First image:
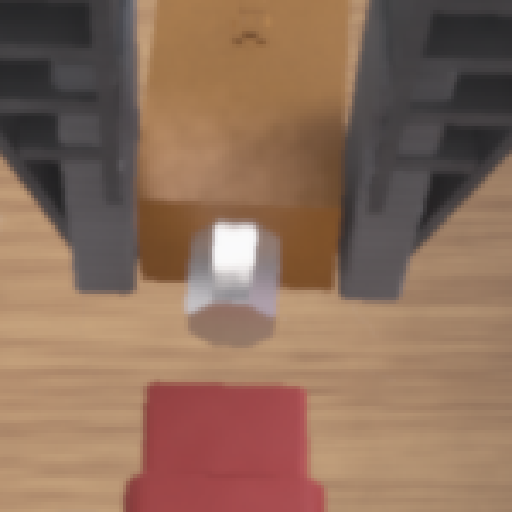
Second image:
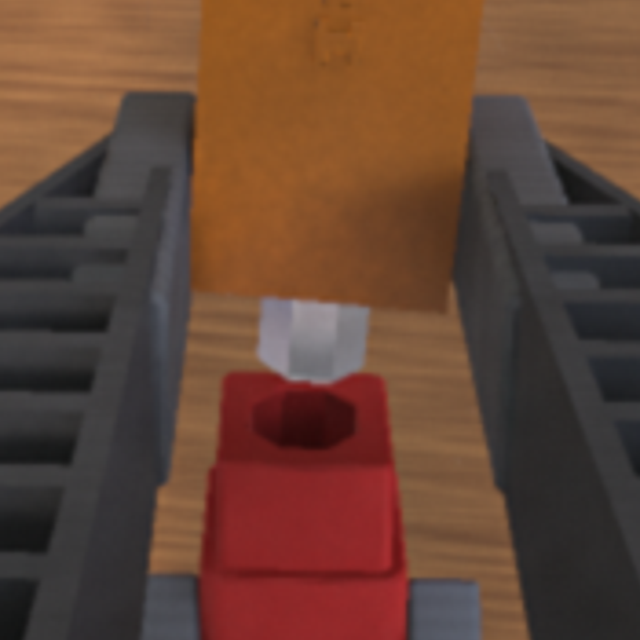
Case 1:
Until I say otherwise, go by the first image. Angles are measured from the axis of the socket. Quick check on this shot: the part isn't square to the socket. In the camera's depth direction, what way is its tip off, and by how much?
Away from the camera, 2°

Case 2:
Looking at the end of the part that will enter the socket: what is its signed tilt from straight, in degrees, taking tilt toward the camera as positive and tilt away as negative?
-2°

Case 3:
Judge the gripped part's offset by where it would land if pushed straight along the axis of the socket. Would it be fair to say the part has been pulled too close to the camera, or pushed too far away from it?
pulled

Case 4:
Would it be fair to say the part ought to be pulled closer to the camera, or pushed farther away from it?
pushed

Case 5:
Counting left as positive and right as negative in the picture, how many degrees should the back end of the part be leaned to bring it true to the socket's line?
3°

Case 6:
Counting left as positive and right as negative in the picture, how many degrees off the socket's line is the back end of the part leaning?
-3°
